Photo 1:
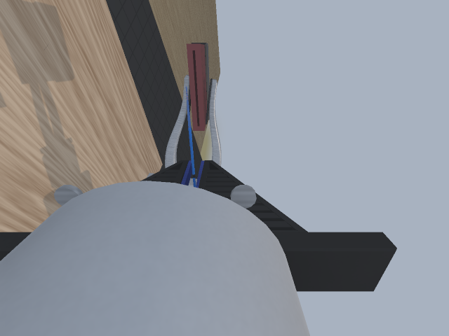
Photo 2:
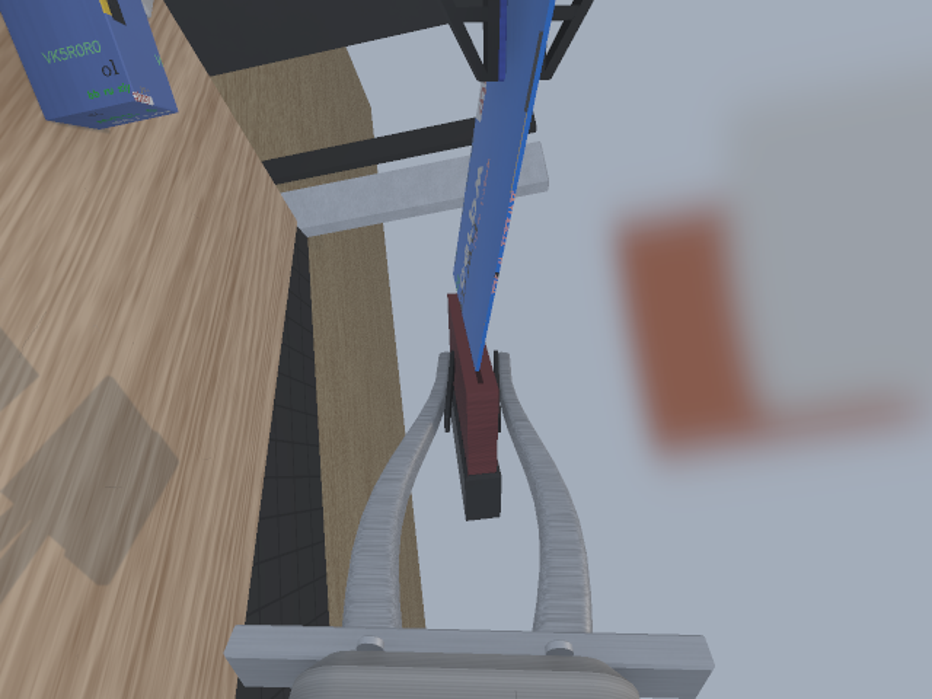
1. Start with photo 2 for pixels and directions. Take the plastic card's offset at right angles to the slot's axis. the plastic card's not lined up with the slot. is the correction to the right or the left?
to the right

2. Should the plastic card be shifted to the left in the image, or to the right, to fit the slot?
It should be shifted to the right.

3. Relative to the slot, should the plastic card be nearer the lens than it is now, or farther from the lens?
Farther

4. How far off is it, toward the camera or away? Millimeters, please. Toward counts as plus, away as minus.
+20.7 mm

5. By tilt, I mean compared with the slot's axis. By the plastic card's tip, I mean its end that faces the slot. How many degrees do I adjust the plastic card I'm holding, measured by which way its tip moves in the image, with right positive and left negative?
10°
